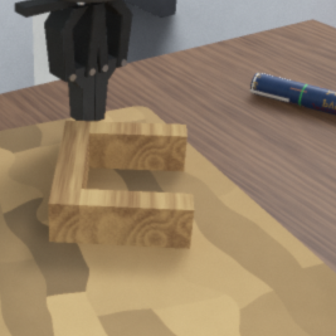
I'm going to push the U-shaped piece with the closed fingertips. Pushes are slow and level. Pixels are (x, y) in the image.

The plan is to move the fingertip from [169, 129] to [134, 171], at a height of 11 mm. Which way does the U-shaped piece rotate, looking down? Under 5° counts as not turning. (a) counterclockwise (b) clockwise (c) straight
b
